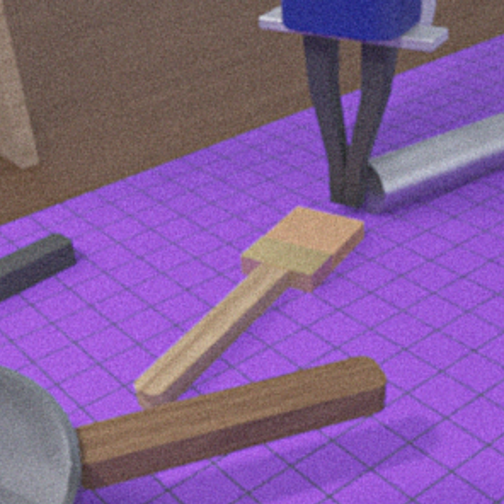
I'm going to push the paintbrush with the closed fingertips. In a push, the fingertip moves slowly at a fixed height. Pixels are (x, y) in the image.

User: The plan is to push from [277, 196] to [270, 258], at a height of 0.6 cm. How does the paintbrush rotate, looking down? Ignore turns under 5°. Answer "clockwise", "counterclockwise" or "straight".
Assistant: clockwise
